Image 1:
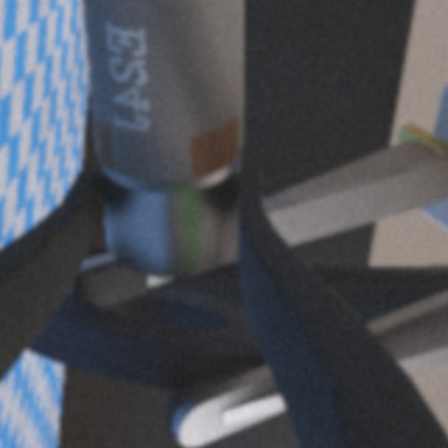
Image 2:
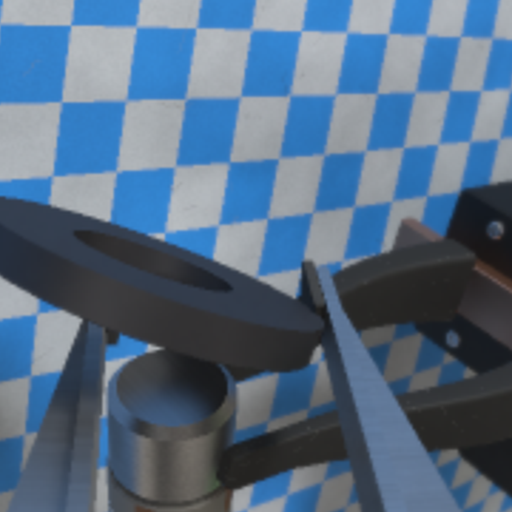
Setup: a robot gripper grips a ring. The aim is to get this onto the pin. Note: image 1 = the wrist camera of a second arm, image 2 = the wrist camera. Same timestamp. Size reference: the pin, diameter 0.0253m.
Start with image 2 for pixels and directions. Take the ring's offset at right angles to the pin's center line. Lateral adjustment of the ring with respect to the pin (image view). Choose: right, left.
Right
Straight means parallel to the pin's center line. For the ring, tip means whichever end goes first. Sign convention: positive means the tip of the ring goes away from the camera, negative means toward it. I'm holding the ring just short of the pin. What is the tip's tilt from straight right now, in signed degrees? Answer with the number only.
-28.6
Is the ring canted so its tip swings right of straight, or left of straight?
Left
